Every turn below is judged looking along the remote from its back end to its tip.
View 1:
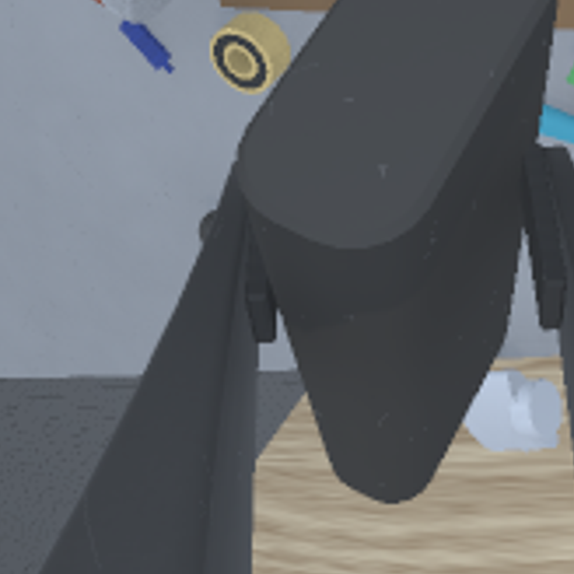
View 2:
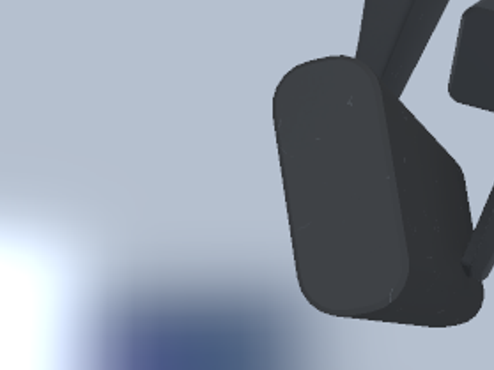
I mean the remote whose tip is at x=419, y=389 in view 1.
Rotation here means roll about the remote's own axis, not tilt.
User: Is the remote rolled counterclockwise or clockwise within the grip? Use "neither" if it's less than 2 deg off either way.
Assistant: clockwise
